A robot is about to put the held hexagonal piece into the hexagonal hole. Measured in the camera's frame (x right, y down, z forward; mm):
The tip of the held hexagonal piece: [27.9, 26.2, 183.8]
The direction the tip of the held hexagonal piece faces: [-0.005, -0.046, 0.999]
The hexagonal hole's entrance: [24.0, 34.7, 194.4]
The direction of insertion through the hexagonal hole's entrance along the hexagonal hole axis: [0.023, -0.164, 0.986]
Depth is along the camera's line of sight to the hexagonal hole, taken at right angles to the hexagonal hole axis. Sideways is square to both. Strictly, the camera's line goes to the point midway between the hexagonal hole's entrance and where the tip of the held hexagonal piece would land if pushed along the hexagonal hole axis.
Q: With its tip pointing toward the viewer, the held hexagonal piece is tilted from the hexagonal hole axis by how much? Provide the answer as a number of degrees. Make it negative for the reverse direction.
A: -6

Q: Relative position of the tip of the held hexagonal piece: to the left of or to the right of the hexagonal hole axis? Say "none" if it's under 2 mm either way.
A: Right

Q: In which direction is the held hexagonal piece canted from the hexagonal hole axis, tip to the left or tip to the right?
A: Left

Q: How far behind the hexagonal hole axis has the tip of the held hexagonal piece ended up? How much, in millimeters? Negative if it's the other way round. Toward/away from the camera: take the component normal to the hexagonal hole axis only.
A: -8.2
